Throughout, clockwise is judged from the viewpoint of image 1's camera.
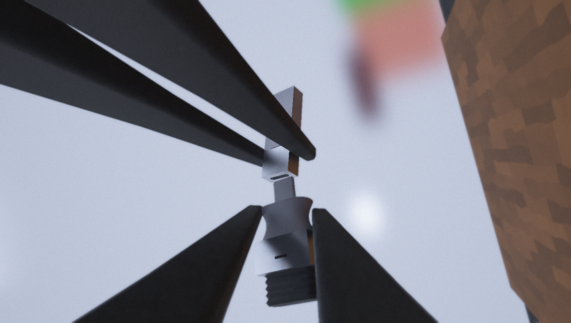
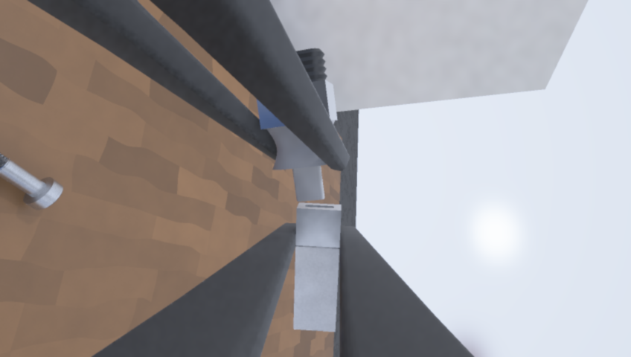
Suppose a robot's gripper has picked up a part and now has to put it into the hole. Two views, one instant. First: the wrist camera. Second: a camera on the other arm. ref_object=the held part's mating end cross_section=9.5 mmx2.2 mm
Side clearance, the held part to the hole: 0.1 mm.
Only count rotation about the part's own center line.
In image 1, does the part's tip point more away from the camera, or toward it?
Away

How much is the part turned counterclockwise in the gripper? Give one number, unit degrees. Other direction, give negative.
+29
